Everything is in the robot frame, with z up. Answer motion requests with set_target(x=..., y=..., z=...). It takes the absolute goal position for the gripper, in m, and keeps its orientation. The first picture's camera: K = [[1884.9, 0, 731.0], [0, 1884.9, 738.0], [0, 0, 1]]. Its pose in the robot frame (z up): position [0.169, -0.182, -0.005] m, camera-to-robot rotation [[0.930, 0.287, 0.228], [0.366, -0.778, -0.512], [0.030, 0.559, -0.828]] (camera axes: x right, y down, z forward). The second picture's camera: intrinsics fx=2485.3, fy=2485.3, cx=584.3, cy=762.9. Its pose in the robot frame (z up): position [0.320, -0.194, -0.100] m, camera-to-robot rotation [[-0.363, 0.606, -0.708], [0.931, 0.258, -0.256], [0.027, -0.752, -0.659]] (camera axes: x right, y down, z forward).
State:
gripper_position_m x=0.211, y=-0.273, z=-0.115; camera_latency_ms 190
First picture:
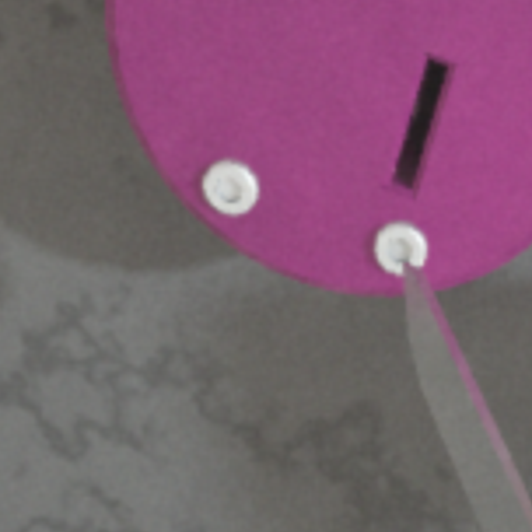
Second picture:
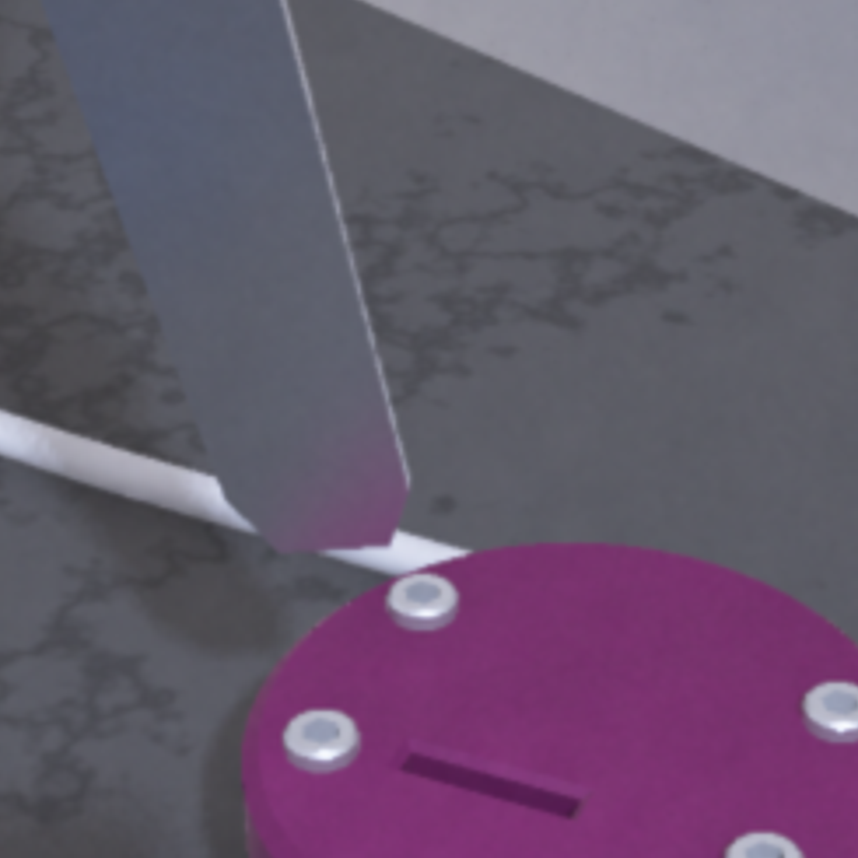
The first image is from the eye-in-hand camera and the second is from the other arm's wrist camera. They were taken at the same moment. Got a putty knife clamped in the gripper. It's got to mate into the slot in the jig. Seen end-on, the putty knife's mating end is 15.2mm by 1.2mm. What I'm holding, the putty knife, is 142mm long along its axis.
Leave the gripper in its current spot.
set_target(x=0.211, y=-0.273, z=-0.115)
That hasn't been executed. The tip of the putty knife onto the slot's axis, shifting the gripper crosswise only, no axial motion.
set_target(x=0.206, y=-0.261, z=-0.115)
